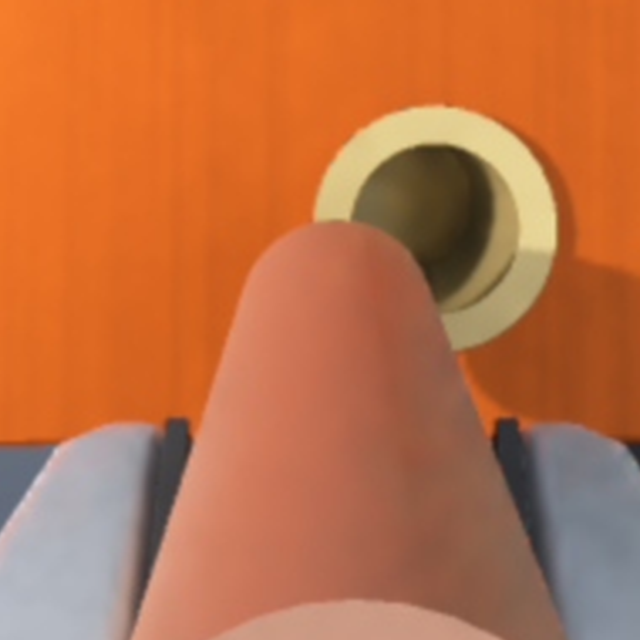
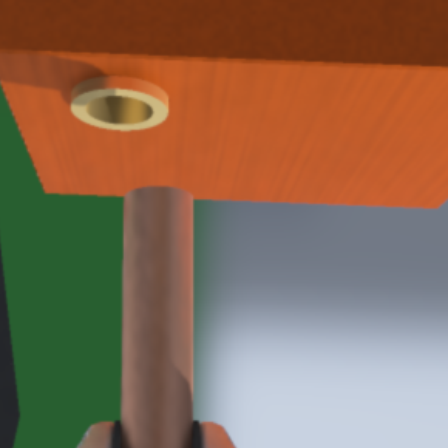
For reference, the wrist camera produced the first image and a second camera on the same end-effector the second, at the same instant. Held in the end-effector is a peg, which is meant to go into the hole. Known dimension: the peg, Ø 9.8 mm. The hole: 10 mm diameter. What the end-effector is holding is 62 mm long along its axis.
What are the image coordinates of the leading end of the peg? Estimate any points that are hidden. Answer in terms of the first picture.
(336, 316)

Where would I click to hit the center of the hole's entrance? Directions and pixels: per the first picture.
(435, 228)

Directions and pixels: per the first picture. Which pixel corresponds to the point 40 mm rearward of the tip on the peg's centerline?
(343, 536)

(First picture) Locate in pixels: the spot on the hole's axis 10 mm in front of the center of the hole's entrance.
(452, 243)

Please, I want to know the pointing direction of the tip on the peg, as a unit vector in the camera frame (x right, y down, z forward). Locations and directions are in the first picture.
[-0.01, 0.05, 1.00]

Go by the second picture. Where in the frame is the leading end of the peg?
(158, 198)

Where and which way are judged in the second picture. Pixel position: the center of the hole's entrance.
(119, 110)

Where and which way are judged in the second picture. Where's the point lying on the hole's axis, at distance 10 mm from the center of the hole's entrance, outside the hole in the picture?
(116, 177)

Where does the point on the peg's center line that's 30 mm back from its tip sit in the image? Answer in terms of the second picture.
(157, 410)

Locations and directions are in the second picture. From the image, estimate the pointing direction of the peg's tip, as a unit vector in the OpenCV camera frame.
[0.01, -0.99, 0.12]

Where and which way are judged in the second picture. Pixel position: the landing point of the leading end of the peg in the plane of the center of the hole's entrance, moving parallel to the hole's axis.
(162, 102)

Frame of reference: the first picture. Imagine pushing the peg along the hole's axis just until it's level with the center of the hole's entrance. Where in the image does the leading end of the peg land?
(327, 285)

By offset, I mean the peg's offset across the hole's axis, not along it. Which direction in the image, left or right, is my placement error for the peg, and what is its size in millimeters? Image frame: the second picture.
Right, 6.2 mm

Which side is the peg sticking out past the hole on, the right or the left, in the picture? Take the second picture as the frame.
right

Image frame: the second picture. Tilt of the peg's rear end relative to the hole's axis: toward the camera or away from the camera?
Toward

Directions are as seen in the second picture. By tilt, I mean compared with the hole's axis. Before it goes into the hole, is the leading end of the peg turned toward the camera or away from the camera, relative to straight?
away

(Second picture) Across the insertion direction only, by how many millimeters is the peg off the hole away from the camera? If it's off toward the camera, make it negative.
-3.5 mm

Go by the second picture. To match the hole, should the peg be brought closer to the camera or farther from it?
Farther

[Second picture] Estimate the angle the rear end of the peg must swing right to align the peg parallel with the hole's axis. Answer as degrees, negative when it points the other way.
-2
